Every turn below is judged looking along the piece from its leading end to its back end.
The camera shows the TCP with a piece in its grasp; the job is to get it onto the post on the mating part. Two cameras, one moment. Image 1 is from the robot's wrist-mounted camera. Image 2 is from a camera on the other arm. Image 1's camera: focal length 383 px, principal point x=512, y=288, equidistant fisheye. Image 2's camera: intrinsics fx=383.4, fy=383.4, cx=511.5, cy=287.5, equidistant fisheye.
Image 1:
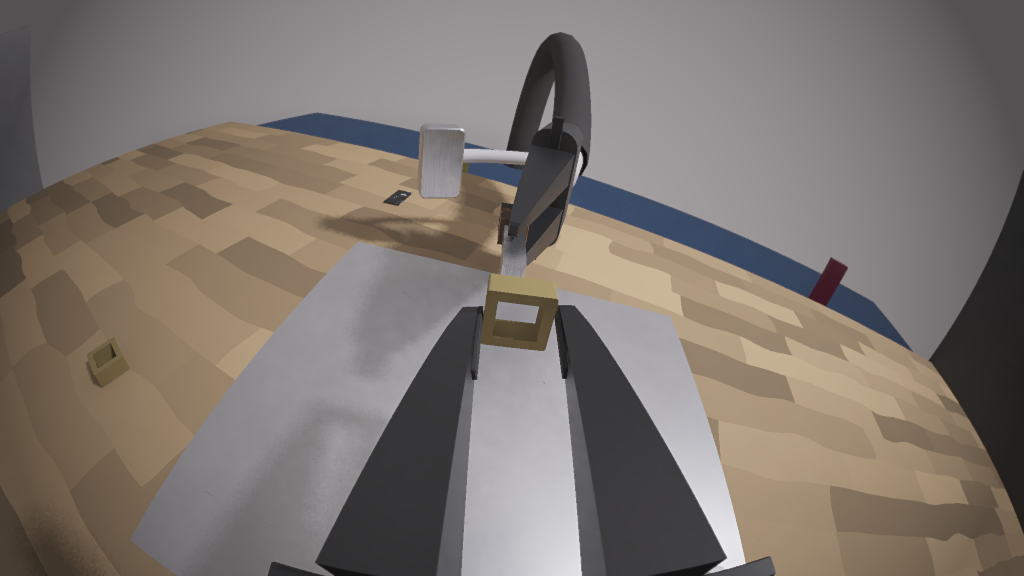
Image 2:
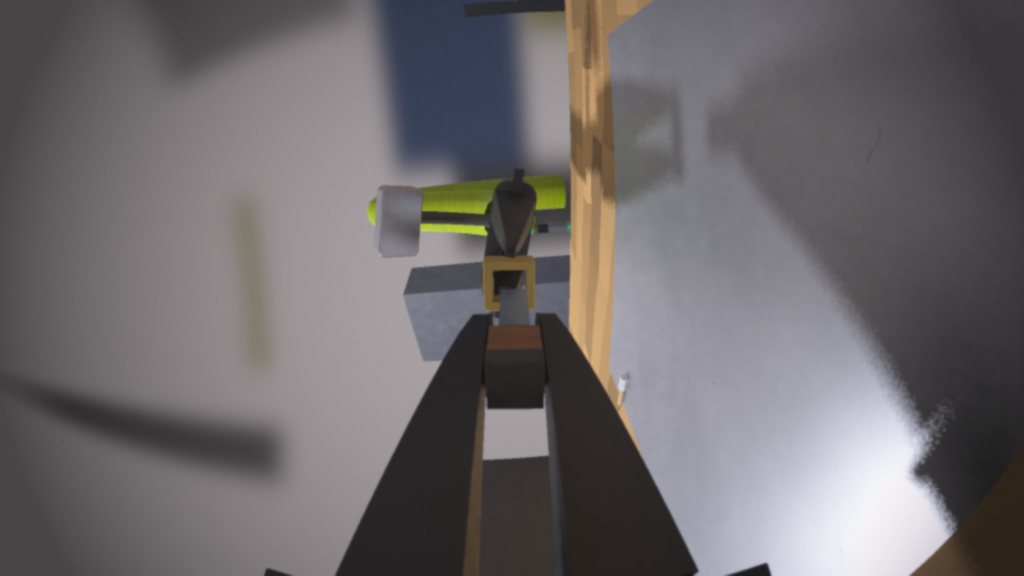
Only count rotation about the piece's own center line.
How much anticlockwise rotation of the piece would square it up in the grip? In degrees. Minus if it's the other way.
-10
